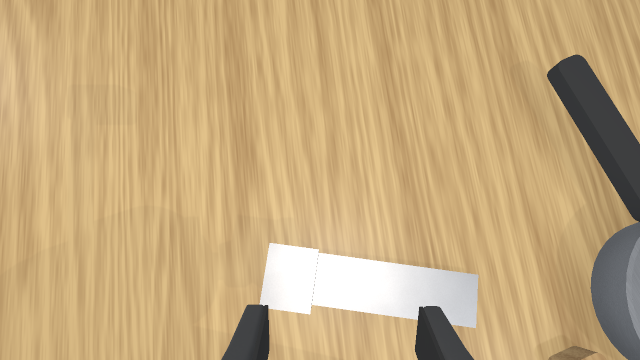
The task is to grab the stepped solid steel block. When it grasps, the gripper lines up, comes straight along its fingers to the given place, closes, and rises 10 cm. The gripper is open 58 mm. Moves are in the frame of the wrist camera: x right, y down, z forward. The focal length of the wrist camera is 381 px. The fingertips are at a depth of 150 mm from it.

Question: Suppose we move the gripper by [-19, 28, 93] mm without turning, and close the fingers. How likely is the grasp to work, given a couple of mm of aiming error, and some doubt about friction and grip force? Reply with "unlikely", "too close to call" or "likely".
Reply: too close to call
